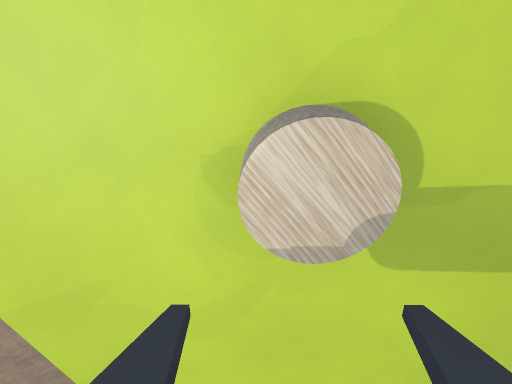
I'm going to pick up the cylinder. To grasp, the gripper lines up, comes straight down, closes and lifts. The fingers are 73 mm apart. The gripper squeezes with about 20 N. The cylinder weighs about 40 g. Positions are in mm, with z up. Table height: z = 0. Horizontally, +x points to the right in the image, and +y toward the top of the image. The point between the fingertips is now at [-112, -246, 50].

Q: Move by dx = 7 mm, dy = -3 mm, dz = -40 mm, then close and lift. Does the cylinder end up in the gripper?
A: No

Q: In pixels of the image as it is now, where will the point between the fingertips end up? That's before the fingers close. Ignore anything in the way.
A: [303, 250]

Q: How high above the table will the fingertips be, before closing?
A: 11 mm
